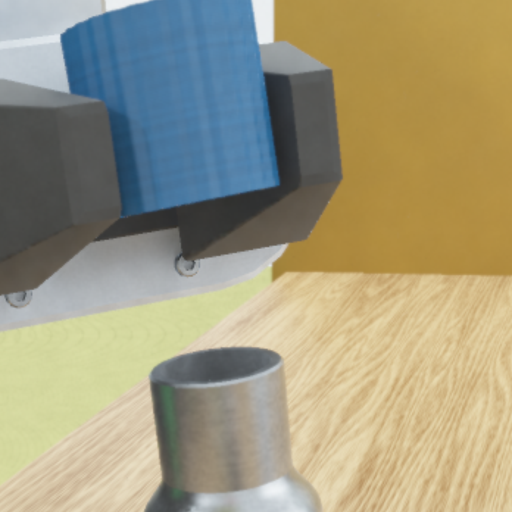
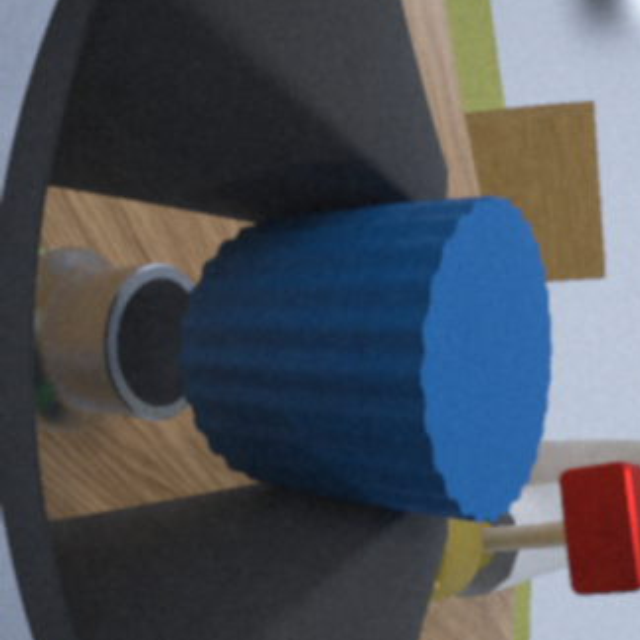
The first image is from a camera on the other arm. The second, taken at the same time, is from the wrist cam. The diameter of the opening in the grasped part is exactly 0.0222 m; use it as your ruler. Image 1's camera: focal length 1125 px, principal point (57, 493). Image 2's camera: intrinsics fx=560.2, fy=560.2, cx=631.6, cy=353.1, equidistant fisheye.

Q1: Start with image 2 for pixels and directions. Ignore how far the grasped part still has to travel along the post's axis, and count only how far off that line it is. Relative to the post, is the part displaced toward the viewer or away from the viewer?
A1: Toward the viewer
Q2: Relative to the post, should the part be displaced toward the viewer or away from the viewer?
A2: Away from the viewer
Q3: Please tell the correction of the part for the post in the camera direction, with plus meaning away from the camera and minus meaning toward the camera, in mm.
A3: +3.5 mm
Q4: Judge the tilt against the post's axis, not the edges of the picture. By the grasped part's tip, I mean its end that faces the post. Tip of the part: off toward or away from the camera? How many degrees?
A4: Away, 8°
